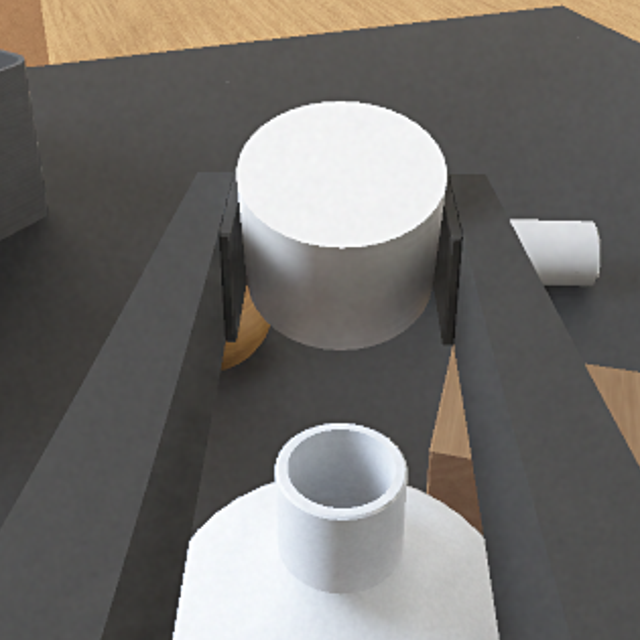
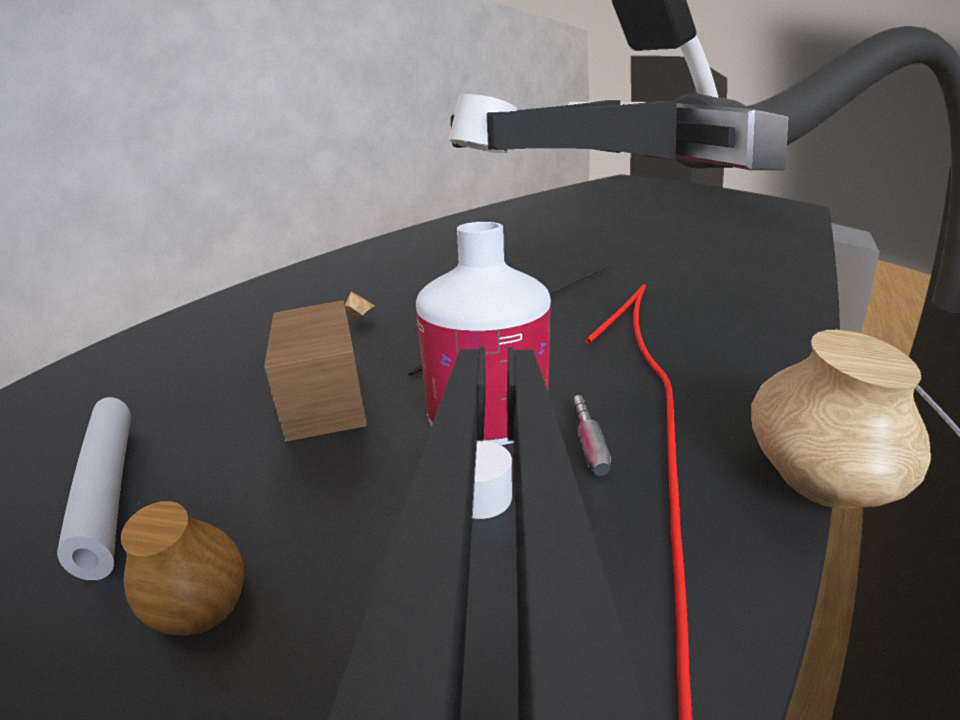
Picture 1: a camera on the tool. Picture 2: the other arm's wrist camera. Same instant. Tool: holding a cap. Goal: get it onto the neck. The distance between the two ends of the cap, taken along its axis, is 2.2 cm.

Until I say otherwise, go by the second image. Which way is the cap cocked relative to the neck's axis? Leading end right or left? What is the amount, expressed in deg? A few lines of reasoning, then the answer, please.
Leading end at [477, 146]
20 mm back along its center line: [487, 106]
If it were straight, that would be at [475, 105]
The difference has a component of 11.2 px right
At about 2.15 px/mm, that's 11.2 / 2.15 = 5.2 mm
Its back end leans asin(5.2 / 20) = 15° that way, so its leading end points left
Answer: 15 degrees left

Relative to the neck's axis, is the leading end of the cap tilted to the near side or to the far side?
near side

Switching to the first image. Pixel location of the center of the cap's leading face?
[339, 274]

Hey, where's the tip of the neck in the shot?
[341, 466]

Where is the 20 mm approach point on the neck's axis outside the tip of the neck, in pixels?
[342, 374]

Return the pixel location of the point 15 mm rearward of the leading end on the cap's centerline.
[340, 205]

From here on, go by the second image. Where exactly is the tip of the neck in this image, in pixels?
[479, 226]

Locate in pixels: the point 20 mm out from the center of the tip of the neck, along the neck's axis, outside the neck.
[478, 186]

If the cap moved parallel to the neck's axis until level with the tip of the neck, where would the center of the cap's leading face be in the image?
[481, 226]

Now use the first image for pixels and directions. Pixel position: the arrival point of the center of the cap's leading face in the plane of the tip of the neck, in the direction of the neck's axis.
[337, 468]

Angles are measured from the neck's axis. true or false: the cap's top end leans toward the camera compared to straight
true

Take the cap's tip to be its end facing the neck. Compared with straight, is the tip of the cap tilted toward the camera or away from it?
The tip is tilted 18° away from the camera.
